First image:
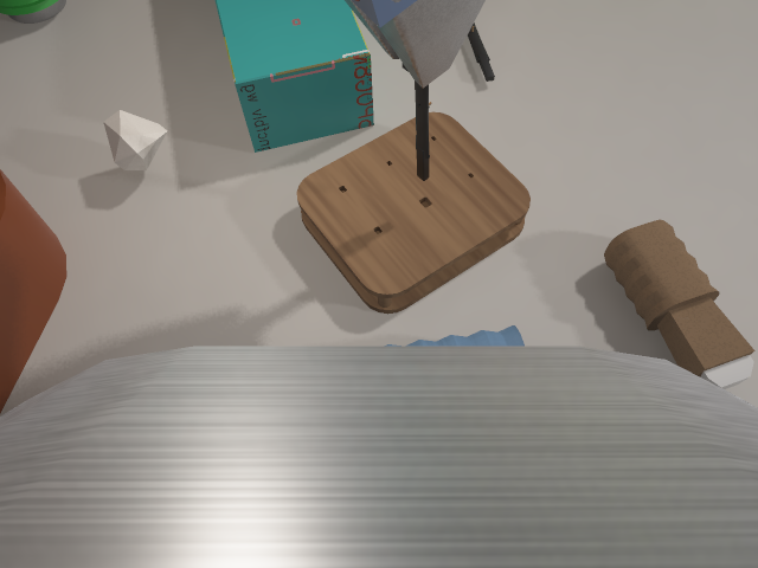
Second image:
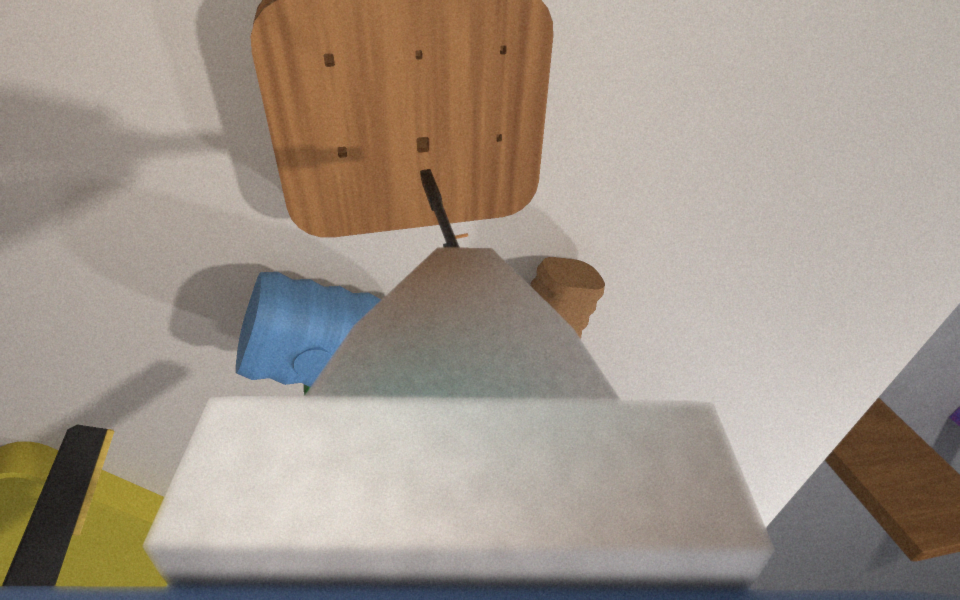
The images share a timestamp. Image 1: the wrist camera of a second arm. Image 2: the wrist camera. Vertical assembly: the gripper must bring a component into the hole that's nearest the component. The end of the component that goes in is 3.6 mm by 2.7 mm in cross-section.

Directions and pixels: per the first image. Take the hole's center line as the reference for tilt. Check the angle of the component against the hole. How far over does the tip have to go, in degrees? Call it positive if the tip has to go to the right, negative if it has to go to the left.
-3°
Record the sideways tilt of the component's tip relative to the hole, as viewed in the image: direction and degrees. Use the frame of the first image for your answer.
Right, 3°
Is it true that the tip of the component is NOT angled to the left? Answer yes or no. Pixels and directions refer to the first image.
yes
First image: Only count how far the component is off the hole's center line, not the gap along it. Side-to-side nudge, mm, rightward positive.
1 mm
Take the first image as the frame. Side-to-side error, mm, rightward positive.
-1 mm
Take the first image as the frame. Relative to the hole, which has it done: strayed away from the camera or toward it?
toward
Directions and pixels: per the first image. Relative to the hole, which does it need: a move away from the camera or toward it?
away
